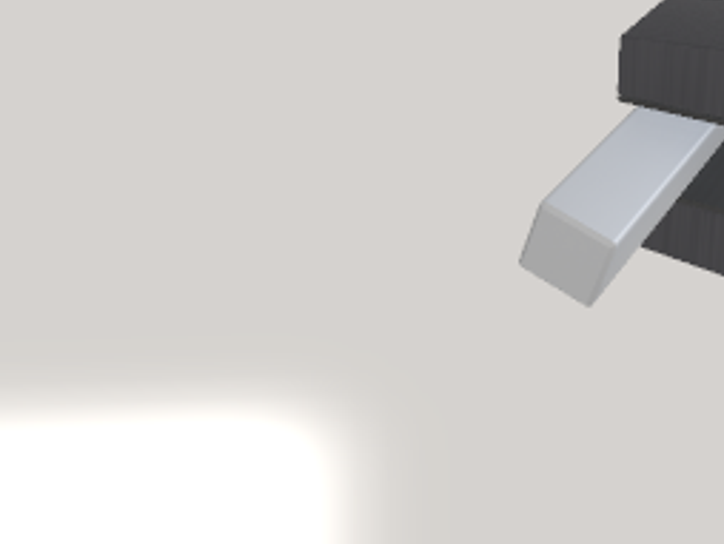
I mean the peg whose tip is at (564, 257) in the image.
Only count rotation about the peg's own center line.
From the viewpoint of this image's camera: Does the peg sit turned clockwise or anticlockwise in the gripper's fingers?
Clockwise
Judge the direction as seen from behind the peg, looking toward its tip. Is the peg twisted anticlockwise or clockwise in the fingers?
Anticlockwise
